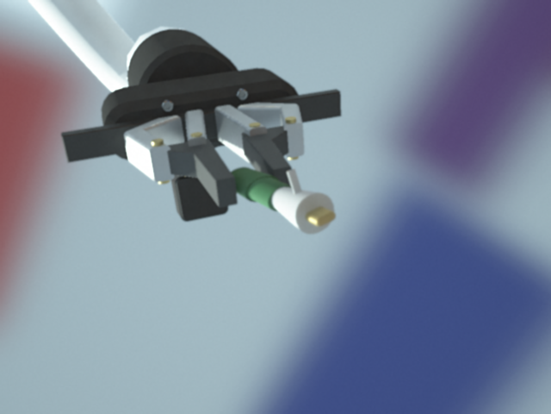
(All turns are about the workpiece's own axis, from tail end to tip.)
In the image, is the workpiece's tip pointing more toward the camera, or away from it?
Toward

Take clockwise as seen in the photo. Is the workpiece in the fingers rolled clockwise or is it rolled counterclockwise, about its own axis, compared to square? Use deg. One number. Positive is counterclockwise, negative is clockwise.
11

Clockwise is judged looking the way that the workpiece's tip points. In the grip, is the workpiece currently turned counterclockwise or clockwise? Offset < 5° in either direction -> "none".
Clockwise

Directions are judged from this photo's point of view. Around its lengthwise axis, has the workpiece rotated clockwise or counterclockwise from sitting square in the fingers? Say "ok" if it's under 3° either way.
Counterclockwise

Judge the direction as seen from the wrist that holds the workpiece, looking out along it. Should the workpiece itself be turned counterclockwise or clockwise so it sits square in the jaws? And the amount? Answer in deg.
Counterclockwise, 11°
